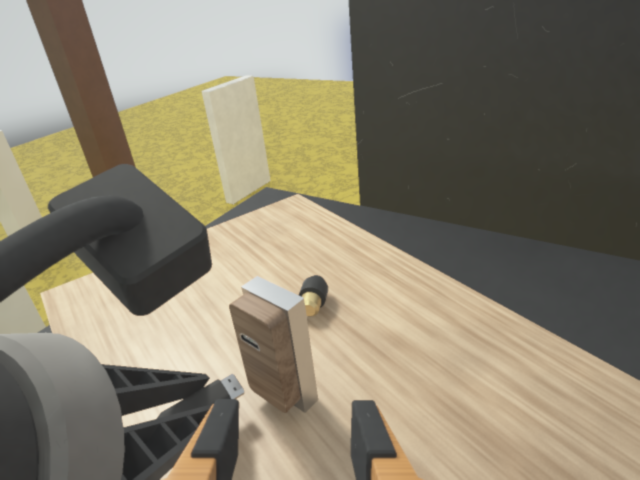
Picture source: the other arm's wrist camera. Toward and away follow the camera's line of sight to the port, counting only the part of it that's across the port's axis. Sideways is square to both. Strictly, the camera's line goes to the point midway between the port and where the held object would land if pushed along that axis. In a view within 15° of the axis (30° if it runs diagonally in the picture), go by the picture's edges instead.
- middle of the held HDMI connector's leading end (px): [238, 382]
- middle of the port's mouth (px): [249, 341]
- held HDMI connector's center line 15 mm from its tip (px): [215, 396]
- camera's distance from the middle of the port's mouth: 26.1 cm
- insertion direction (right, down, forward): [0.65, -0.44, 0.62]
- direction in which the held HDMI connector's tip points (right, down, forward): [0.79, -0.38, 0.49]
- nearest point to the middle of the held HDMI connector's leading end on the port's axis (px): [239, 348]
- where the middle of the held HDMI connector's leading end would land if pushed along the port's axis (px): [247, 375]
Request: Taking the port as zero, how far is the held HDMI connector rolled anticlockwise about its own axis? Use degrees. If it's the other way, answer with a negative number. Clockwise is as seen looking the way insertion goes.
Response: -20
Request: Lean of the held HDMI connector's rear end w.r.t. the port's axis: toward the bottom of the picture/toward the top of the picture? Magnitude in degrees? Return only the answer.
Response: 9 deg up
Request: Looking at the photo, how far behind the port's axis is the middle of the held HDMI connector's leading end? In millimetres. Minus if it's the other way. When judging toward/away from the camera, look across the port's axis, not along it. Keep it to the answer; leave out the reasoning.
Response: 32
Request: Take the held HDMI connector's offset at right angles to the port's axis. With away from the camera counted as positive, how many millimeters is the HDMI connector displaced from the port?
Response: 32 mm
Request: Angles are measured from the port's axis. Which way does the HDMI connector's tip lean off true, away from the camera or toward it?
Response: Toward
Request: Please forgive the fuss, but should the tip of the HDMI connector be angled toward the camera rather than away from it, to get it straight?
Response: No
